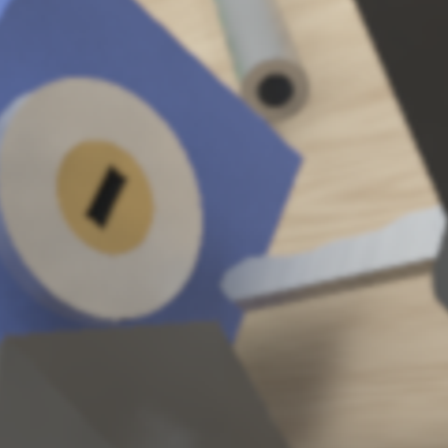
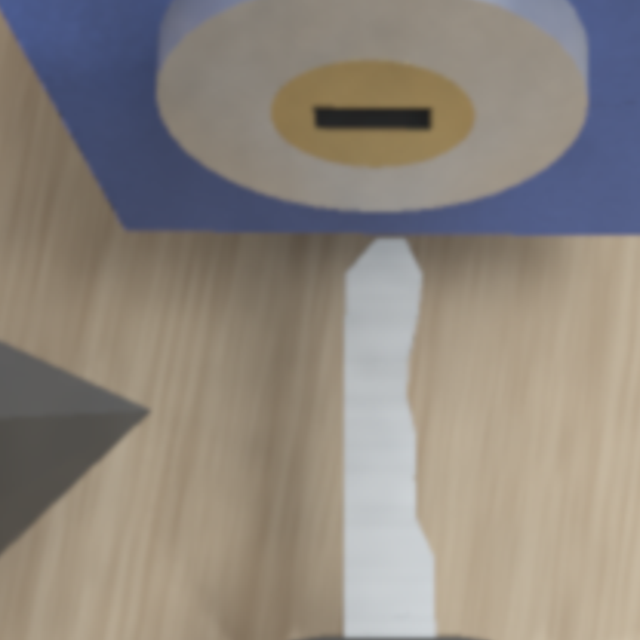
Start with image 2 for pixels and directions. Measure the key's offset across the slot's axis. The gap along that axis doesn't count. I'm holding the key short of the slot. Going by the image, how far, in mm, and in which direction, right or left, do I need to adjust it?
1.4 mm, left

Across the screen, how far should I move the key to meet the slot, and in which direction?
1.4 mm to the left

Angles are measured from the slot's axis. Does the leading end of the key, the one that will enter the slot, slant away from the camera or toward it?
toward

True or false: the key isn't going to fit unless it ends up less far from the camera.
True

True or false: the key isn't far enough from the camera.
False
